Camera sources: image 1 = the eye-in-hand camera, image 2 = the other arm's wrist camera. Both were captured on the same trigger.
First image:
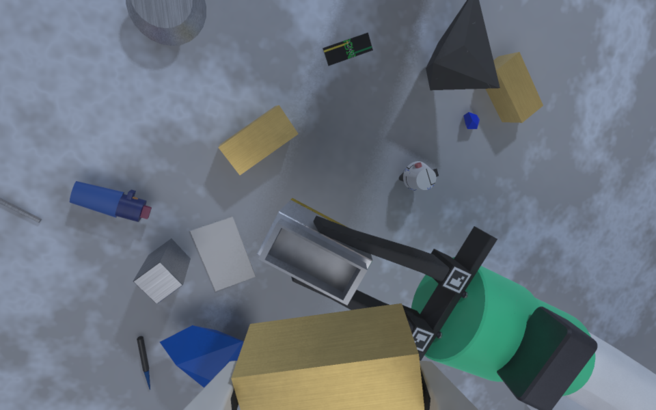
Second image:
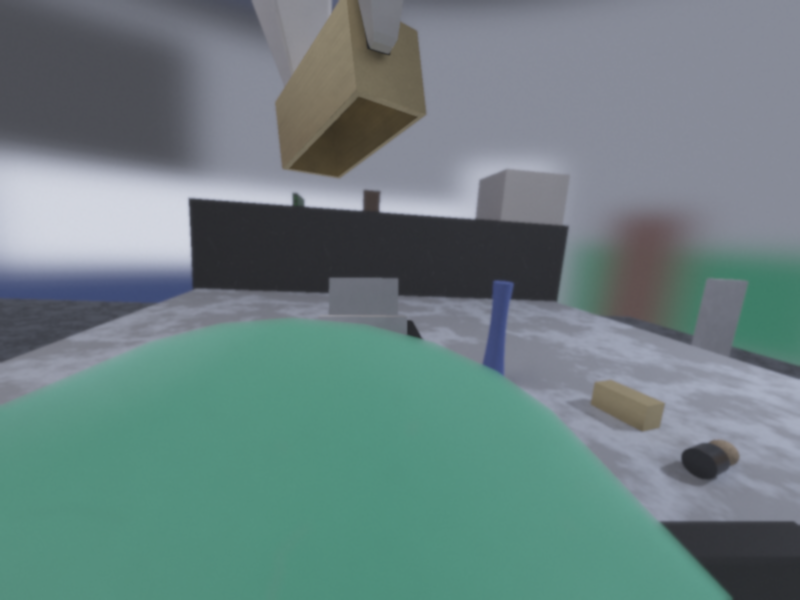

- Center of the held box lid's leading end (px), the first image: [330, 342]
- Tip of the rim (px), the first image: [312, 264]
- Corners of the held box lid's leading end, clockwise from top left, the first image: [250, 323], [401, 302], [408, 361], [265, 380]
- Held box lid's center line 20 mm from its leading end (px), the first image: [330, 378]
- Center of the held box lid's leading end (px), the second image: [346, 145]
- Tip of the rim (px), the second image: [368, 290]
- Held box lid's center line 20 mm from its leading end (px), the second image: [340, 95]
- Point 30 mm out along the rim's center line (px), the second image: [369, 222]
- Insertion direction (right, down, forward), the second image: [0.00, 0.99, -0.11]
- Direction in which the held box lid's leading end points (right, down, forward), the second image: [0.11, 0.99, -0.01]
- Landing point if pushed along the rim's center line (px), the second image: [343, 282]
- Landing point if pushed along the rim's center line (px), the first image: [333, 292]
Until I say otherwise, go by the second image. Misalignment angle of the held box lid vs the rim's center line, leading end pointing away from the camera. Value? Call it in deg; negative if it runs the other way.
5
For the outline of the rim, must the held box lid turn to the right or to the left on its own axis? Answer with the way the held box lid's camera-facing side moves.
Left
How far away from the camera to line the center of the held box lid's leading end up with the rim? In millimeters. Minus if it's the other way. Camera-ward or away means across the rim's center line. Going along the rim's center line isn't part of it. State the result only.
17
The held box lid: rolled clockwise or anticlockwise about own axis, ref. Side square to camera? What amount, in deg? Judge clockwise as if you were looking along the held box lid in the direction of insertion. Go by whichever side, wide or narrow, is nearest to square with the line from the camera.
33° anticlockwise
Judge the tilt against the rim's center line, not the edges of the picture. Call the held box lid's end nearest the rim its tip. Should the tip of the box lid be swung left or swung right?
It should be swung left.
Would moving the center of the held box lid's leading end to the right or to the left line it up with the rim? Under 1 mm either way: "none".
Right
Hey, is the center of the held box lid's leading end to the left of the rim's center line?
Yes
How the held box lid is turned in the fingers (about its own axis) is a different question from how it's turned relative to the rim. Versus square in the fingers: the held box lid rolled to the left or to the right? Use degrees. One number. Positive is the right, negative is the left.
9
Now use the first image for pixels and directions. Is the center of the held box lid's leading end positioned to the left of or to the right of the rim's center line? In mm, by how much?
14 mm right
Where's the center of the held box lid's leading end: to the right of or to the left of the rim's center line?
Right
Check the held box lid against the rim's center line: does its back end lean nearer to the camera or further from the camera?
Further
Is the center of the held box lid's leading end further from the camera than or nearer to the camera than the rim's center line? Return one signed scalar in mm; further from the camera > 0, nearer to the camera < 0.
14
